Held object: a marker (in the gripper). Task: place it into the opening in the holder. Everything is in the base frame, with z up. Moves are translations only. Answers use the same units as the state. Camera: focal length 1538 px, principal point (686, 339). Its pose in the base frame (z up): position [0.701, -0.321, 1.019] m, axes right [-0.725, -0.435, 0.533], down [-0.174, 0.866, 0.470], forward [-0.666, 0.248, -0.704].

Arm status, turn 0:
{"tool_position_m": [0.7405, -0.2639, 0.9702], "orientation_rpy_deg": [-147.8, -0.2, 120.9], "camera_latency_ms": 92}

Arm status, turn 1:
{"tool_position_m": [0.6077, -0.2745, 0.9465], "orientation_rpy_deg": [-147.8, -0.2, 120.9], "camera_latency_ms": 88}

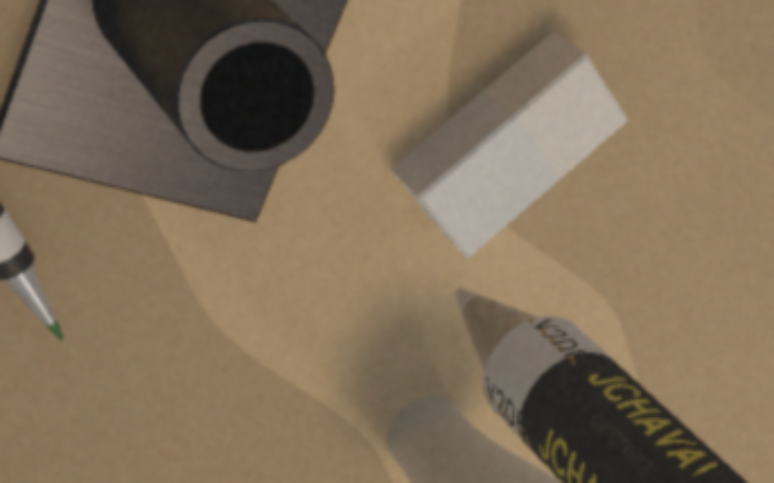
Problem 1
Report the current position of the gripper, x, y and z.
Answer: [0.6077, -0.2745, 0.9465]

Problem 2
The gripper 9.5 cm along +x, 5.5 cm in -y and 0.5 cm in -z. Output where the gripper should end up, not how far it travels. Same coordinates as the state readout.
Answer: [0.7027, -0.3295, 0.9415]

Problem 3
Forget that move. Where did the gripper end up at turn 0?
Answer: [0.7405, -0.2639, 0.9702]
